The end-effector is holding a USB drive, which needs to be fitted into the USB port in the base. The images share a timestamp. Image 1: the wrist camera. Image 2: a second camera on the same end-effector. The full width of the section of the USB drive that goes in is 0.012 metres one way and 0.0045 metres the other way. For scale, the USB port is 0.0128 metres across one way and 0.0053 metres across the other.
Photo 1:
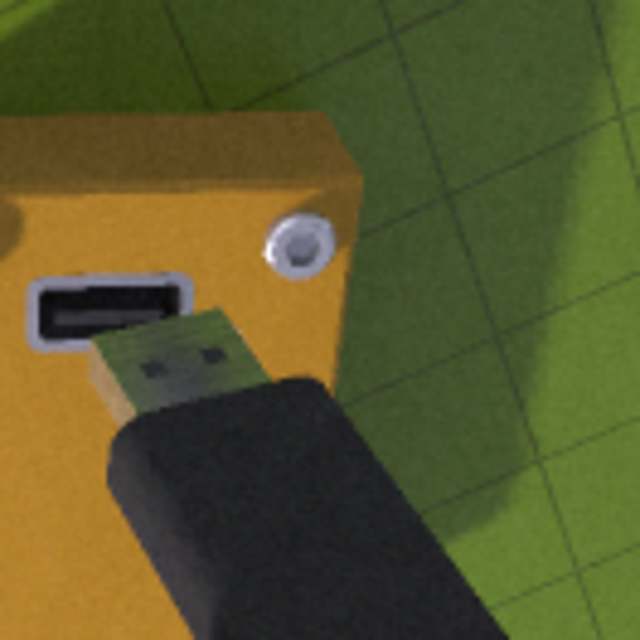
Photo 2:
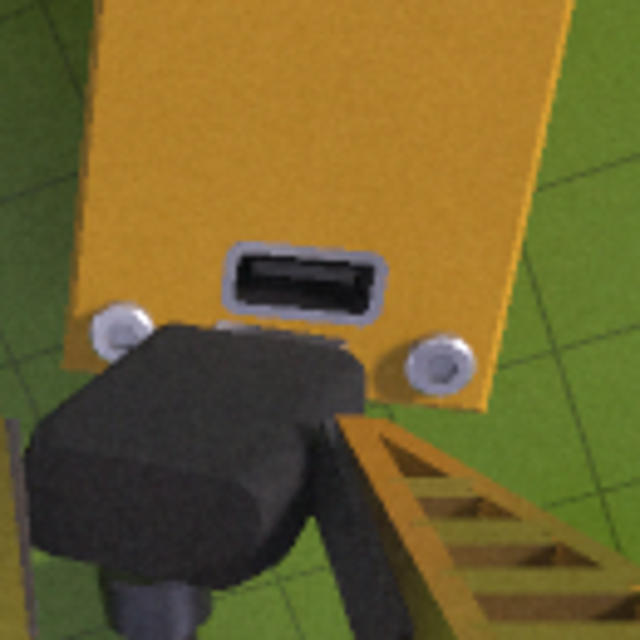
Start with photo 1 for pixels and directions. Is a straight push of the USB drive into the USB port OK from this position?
No. Tilt the USB drive's back end 12 deg left and 15 deg to the near side, pivoting on its leading end. Twist it 2 deg clockwise, as seen from its back end. Move the USB drive 3.0 mm left and 2.0 mm to the far side. Then slide it straight in.
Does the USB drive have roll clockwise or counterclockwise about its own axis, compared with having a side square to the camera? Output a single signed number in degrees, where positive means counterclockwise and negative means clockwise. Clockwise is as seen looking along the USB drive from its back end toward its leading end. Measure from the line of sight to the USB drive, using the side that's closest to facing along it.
-28
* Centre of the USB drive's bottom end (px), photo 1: (154, 340)
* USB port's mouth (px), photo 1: (110, 312)
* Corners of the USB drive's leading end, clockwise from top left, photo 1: (89, 334), (221, 304), (216, 345), (86, 376)
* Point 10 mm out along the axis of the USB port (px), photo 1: (125, 369)
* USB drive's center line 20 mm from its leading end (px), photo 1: (258, 500)
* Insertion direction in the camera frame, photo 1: [-0.14, -0.61, 0.78]
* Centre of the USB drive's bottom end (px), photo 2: (280, 352)
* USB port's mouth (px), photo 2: (303, 283)
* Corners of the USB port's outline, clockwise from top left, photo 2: (239, 251), (376, 264), (367, 315), (232, 302)
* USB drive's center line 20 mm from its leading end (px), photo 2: (230, 408)
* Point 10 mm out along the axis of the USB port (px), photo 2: (310, 327)
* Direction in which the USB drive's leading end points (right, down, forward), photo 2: [0.39, -0.22, 0.89]
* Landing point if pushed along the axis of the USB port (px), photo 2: (275, 307)
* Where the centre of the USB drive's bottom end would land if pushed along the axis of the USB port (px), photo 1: (136, 284)
